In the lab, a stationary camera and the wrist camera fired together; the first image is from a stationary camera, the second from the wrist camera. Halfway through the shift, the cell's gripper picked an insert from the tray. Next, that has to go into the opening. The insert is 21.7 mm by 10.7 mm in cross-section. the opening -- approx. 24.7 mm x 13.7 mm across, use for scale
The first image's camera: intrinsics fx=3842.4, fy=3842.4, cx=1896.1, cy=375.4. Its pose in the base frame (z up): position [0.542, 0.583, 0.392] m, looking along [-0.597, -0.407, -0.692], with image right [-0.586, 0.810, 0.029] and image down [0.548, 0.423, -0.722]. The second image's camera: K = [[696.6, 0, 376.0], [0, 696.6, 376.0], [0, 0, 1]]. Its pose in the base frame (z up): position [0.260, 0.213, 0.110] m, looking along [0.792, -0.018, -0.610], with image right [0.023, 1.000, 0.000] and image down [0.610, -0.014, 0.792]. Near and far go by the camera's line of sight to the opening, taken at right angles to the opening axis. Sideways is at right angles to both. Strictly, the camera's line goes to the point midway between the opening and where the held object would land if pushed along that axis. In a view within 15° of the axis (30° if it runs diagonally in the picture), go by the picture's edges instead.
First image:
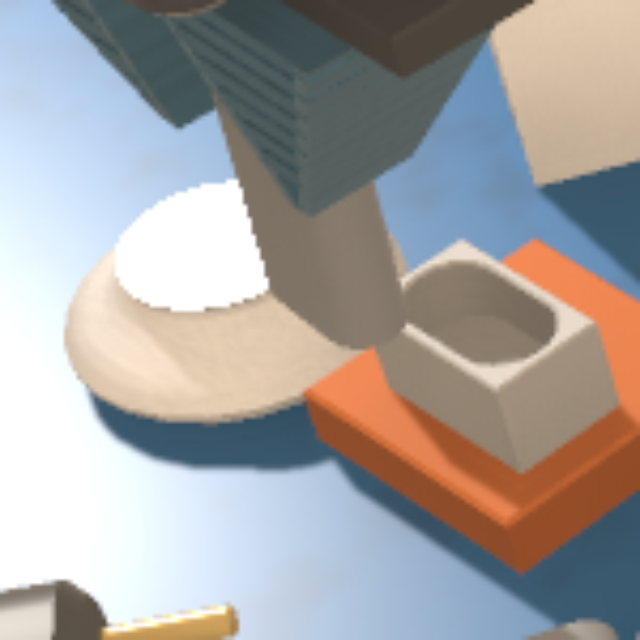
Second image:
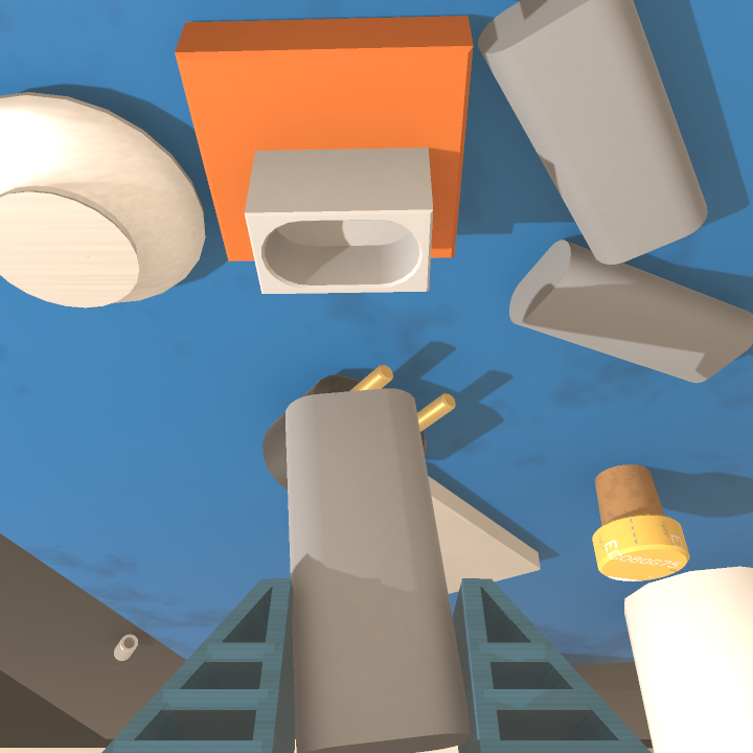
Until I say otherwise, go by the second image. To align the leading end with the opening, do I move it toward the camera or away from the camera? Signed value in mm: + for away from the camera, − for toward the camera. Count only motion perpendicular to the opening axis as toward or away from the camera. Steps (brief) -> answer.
The second image: leading end at (350, 410), opening at (342, 256)
The first image: leading end at (337, 298), opening at (478, 312)
Let g be the gap along the axis, d the offset away from the second image's camera, and s the offset to the right in the second image
s ≈ 2.3 mm
In the second image it looks 25.1 mm out along the axis: 0.68 g + 0.74 d - 0.01 s = 25.1
In the first image it looks 6.5 mm out along the axis: 0.76 g - 0.26 d - 0.59 s = 6.5
Solving: g = 16.7 mm, d = 18.6 mm
Answer: -18.6
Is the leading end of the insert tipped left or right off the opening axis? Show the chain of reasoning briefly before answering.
Leading end at (350, 410)
50 mm back along its center line: (385, 744)
If it were straight, that would be at (341, 746)
The difference has a component of 43.4 px right
At about 8.15 px/mm, that's 43.4 / 8.15 = 5.3 mm
Its back end leans asin(5.3 / 50) = 6° that way, so its leading end points left
Answer: Left
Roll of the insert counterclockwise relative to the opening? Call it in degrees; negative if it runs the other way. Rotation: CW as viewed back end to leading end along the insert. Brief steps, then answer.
Across its leading end, its midline runs from (286, 416) to (414, 404)
Matched to the opening, that would run from (286, 416) to (414, 403)
So it's rolled about 1° clockwise
Answer: -1
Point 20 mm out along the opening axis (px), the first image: (444, 202)
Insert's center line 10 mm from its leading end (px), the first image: (323, 245)
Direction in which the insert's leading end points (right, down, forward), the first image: [-0.11, 0.67, 0.74]
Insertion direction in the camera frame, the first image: [-0.03, 0.72, 0.69]
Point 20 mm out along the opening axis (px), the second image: (337, 353)
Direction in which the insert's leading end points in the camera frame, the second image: [-0.11, -0.79, 0.60]
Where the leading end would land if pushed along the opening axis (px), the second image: (352, 334)
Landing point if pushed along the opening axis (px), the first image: (369, 390)
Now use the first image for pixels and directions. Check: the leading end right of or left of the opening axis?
Left
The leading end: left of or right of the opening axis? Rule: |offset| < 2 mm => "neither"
Left
